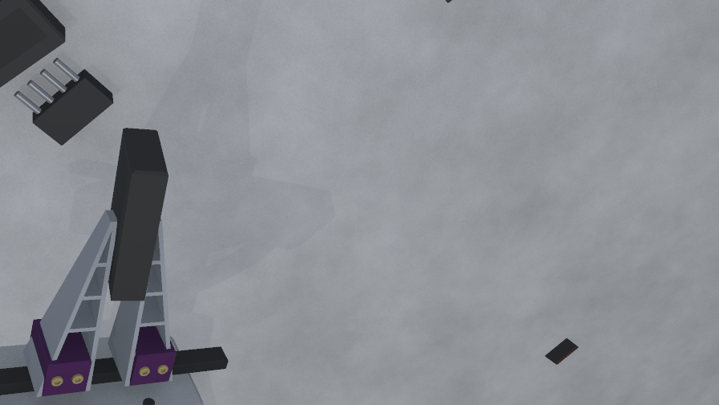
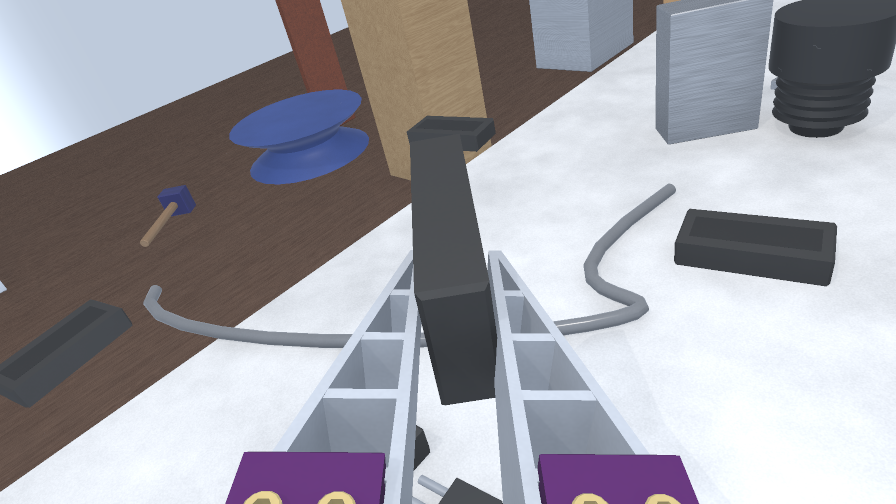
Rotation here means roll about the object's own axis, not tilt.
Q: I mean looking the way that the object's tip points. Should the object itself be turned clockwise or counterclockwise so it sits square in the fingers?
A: clockwise
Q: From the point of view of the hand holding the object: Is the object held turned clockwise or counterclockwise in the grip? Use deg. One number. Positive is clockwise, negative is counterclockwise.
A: -9
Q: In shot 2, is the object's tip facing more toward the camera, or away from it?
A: away
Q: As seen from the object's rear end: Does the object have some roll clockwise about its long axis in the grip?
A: no
